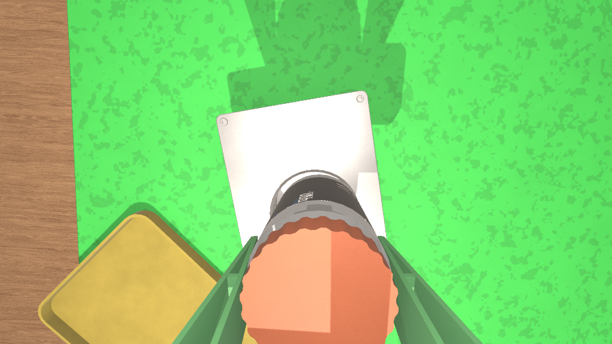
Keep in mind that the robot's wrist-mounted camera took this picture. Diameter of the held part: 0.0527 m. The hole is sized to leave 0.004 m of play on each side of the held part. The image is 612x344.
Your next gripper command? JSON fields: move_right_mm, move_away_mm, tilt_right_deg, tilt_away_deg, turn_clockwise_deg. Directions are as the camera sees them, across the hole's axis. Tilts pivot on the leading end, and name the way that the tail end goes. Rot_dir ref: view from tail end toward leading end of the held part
{"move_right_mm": -2.7, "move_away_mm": 5.4, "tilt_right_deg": 3, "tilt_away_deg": 0, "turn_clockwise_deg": 0}
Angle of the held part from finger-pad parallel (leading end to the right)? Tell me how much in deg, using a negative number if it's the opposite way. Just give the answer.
3
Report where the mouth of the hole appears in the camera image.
[314, 214]
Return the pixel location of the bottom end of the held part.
[318, 213]
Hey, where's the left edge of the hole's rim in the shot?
[272, 219]
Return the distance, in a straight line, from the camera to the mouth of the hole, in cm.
21.2 cm
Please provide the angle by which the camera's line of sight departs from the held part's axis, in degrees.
16
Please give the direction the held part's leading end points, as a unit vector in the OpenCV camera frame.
[0.04, -0.14, 0.99]
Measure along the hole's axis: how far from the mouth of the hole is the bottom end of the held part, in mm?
Hard to tell from this far: about 10 to 32 mm. A closer look would settle it.
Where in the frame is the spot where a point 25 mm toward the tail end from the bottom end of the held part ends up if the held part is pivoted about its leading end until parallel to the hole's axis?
[320, 226]
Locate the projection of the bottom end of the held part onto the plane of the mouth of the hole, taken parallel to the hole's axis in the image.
[317, 206]
